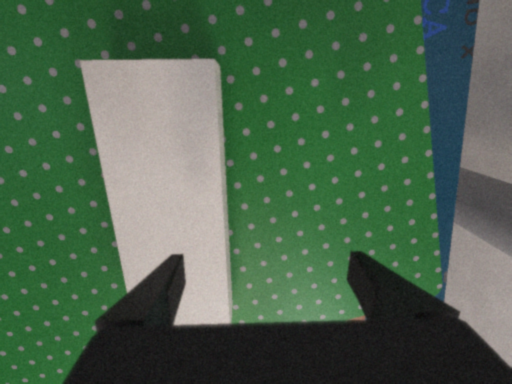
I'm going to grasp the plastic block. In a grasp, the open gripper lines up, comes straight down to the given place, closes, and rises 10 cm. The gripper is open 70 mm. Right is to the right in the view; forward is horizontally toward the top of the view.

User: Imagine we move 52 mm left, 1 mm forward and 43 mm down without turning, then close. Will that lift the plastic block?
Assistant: Yes
